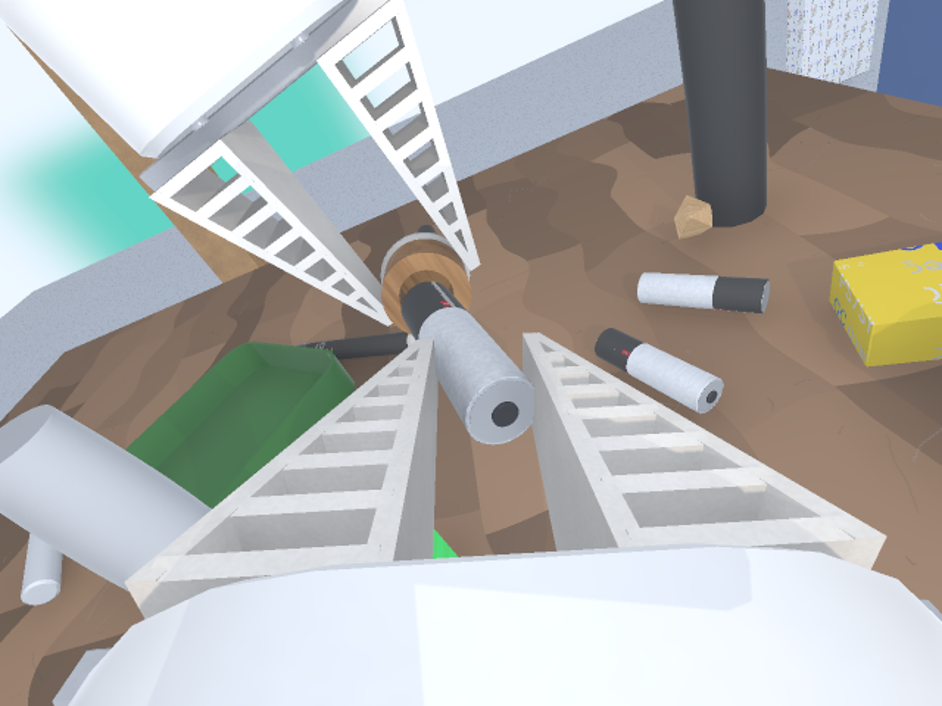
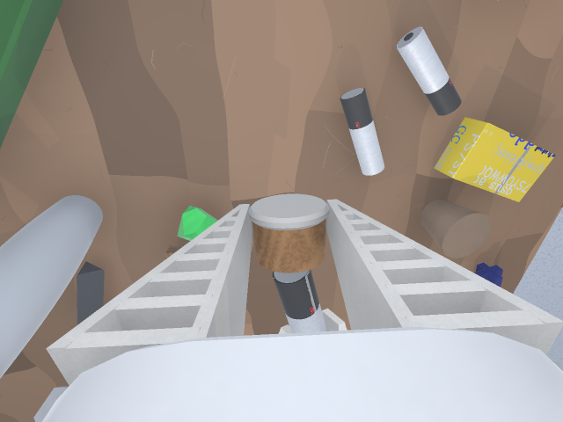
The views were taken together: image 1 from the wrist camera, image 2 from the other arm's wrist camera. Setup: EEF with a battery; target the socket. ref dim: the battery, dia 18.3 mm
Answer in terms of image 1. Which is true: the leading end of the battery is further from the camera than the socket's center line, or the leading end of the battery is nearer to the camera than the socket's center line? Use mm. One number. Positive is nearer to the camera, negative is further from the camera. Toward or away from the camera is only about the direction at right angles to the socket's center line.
-0.4
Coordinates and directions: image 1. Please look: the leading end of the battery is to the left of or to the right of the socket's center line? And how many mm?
0.0 mm
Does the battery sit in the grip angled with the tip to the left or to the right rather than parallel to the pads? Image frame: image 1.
left
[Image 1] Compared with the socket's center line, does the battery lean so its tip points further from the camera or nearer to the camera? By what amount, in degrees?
nearer, 1 degree
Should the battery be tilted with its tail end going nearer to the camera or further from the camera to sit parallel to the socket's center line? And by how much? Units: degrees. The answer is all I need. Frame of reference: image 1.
nearer, 1 degree
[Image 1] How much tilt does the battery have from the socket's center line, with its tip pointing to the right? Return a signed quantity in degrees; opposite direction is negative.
-14
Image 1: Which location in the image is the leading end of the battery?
(427, 306)
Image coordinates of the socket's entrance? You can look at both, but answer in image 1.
(426, 296)
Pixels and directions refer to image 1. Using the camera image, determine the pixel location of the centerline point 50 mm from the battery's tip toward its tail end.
(480, 379)
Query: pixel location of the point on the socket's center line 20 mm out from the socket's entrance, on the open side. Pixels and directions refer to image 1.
(428, 319)
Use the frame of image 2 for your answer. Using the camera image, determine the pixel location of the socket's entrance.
(290, 254)
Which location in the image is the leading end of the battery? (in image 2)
(290, 270)
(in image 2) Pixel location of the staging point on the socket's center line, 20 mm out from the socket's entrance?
(292, 290)
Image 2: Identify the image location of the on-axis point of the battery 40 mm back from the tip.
(308, 326)
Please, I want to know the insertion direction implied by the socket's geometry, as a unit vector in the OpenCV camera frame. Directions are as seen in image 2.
[-0.05, -0.94, -0.34]
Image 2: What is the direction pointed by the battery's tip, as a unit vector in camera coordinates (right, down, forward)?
[-0.24, -0.85, -0.46]
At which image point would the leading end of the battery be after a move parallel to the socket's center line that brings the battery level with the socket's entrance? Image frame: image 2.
(290, 253)
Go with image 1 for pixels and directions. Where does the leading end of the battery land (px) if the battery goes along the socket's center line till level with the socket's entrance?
(426, 297)
